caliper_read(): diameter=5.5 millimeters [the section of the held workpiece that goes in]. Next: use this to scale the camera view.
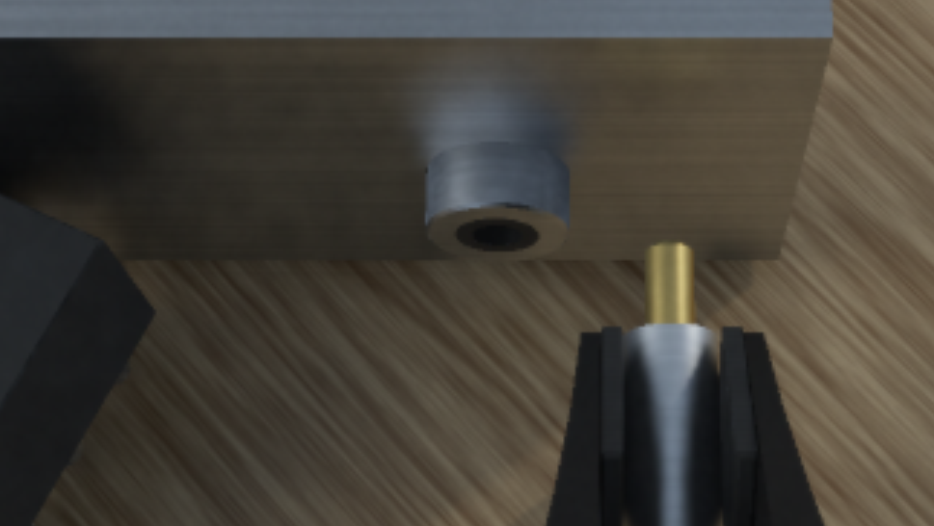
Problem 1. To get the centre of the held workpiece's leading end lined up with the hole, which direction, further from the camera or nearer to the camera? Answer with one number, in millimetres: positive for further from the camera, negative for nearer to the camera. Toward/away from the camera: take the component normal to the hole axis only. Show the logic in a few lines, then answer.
Tip at [668, 246], hole at [497, 235]
Gap along the axis ≈ 3.7 mm
Pushed straight in, it lands at [668, 215]
Its miss has a component of 21.1 px nearer to the camera
Scale that way ≈ 3.58 px/mm
Offset = 21.1 / 3.58 = 5.9 mm
Answer: 5.9

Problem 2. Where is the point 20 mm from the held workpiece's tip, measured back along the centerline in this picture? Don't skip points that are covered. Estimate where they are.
[671, 419]

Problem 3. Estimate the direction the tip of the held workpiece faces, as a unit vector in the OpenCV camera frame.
[0.00, -0.95, 0.30]

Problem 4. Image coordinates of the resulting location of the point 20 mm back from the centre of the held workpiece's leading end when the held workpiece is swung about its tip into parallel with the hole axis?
[670, 418]

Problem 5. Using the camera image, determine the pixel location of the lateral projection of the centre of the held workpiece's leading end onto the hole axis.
[496, 265]
